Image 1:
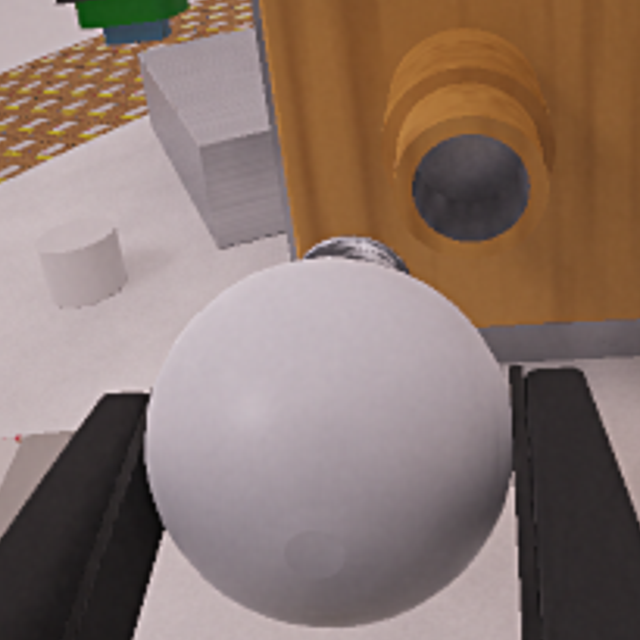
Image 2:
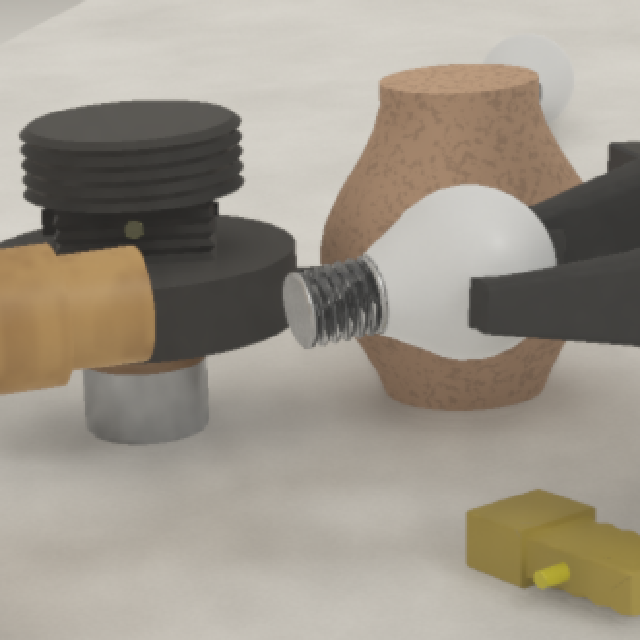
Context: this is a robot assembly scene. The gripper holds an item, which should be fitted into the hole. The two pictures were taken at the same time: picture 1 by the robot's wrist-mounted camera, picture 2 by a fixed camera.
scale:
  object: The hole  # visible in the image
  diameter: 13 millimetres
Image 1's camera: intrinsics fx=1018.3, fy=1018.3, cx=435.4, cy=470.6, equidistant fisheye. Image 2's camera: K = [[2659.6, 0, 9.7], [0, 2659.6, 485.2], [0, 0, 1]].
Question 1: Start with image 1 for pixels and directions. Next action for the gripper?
Tilt the item's tail end 5° to the far side, pivoting on its leading end. Move the item 11 mm right and 3 mm to the near side. Then push it straight in.
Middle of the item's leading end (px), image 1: (352, 291)
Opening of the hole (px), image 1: (471, 189)
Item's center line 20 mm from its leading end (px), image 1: (337, 394)
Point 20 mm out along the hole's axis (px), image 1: (476, 268)
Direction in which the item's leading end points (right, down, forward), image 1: [-0.01, -0.54, 0.84]
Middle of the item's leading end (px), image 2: (297, 311)
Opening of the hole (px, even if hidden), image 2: (138, 303)
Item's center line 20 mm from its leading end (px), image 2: (423, 282)
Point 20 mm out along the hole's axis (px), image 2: (266, 286)
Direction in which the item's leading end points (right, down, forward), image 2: [-0.95, 0.23, -0.20]
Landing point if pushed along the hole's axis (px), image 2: (161, 330)
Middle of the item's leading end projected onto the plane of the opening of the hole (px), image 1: (366, 206)

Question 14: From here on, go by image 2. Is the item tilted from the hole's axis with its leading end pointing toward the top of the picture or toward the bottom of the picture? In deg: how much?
5° down

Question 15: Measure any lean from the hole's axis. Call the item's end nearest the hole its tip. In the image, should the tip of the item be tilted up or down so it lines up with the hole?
up
